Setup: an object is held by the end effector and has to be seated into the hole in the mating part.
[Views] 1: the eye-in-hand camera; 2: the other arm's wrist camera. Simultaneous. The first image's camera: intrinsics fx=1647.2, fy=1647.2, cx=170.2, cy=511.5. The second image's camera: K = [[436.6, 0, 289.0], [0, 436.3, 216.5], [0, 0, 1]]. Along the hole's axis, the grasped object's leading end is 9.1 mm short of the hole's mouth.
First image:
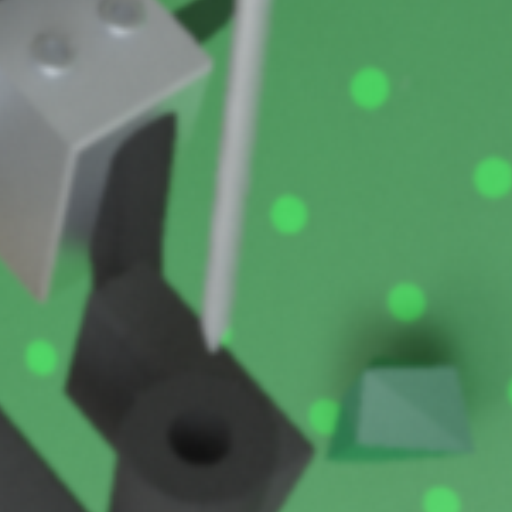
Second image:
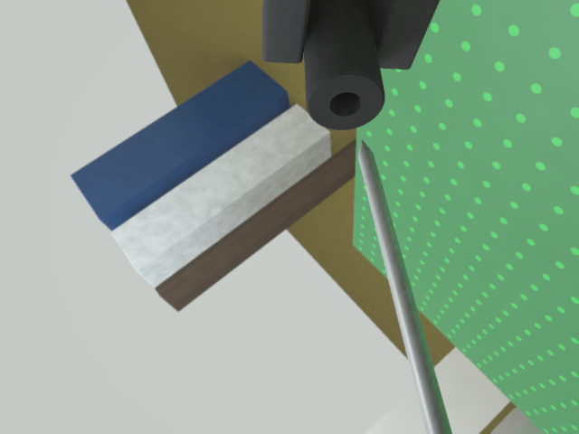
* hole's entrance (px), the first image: (200, 437)
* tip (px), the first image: (212, 350)
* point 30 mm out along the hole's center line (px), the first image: (258, 197)
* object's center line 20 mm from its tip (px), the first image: (237, 146)
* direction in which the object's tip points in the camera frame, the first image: [-0.06, 0.56, 0.82]
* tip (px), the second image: (361, 140)
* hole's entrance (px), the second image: (345, 104)
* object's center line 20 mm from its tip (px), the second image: (391, 254)
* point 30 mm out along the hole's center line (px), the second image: (365, 277)
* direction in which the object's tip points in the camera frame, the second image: [-0.07, -0.77, 0.63]
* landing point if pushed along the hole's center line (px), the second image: (355, 96)
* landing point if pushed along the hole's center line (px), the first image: (198, 413)

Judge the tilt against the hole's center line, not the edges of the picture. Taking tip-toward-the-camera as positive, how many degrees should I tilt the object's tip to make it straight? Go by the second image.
6.2 degrees

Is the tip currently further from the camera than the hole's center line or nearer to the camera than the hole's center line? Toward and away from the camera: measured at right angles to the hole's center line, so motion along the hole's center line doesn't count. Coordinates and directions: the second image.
nearer

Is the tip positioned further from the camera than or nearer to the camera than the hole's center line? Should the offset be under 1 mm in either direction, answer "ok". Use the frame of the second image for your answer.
nearer

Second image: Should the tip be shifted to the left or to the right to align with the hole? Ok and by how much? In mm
1.8 mm left

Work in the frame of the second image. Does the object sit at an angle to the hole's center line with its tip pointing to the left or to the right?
left

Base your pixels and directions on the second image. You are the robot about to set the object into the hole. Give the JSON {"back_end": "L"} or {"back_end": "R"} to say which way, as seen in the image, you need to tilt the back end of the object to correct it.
{"back_end": "L"}

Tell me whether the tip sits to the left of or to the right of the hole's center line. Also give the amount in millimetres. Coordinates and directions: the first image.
0.6 mm left

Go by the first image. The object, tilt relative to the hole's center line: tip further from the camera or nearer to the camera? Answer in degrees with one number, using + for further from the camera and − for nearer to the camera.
-6.6

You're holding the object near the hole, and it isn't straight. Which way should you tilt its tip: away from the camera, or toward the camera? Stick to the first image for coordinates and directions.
away
